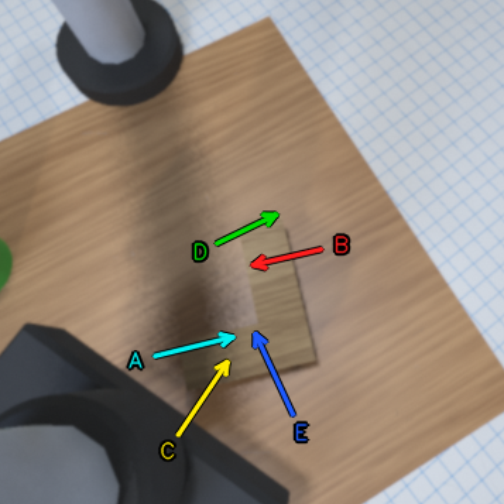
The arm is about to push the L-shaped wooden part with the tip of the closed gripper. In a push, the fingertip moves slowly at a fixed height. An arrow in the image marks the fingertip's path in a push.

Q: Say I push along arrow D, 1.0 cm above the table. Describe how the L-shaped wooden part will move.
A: It slides, and turns clockwise by about 20° (seen from above).
